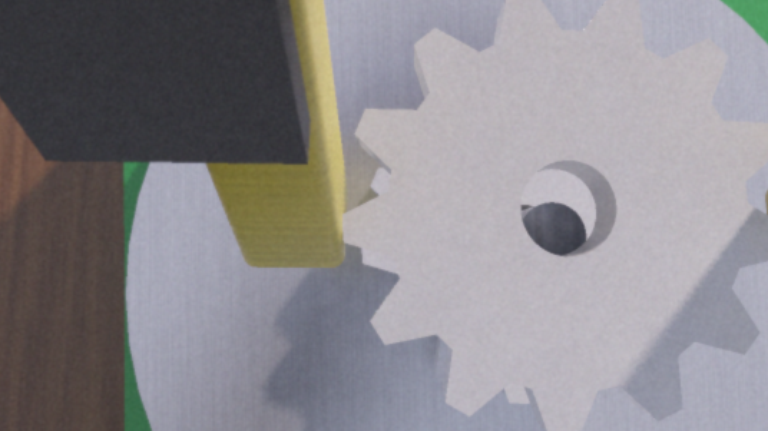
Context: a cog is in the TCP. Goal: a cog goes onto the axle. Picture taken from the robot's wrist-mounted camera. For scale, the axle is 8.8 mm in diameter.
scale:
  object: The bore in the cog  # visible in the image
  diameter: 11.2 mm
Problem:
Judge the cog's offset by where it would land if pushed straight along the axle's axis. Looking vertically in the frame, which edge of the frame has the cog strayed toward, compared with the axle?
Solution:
The top edge
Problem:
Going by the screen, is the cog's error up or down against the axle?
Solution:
The error is up on the screen.
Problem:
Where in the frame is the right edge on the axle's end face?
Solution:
(586, 236)
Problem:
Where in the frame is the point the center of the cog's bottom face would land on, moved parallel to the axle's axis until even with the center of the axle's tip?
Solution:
(552, 212)
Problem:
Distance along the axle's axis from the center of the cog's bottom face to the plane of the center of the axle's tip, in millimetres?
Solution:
Hard to tell when looking along the axis: roughly 0 to 10 mm. A side view would help.
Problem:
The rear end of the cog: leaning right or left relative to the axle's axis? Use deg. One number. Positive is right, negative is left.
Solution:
0
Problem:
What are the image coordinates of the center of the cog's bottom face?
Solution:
(552, 212)
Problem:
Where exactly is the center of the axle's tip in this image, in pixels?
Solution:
(552, 236)
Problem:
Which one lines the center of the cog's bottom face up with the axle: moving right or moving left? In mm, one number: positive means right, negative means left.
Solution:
0.0
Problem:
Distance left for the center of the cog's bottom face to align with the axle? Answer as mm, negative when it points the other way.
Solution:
0.0
